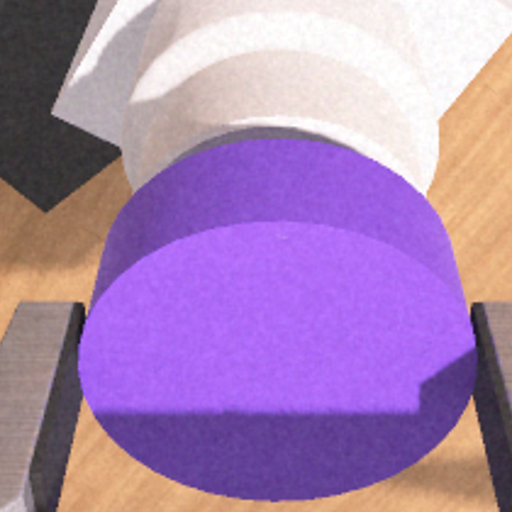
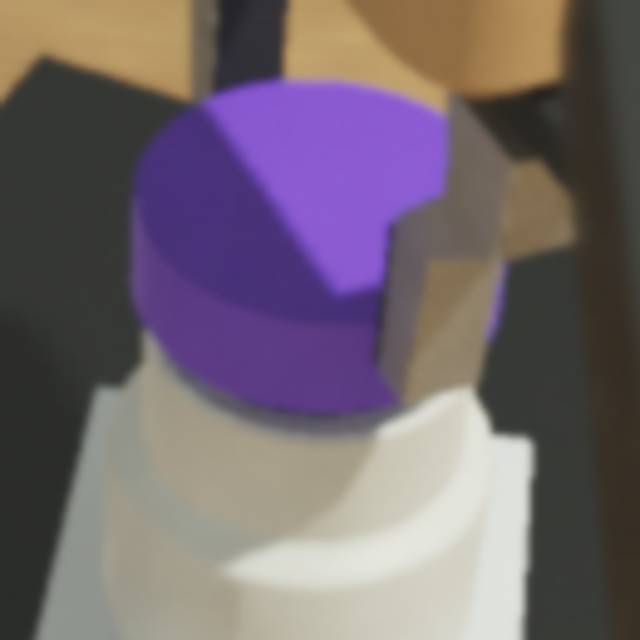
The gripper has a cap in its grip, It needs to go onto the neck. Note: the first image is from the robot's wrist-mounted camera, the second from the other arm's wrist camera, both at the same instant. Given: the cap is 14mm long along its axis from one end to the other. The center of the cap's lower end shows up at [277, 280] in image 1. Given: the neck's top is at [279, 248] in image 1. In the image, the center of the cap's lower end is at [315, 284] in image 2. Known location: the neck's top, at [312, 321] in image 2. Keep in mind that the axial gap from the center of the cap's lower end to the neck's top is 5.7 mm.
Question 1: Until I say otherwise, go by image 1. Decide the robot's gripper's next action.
It's lined up and straight, so guide it straight on.
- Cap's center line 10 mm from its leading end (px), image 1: [277, 347]
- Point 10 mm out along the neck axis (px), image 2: [318, 258]
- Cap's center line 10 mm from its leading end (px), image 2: [320, 220]
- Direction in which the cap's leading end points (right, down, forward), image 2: [-0.04, 0.80, 0.60]
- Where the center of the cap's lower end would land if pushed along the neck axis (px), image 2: [312, 320]
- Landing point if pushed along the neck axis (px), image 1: [278, 247]
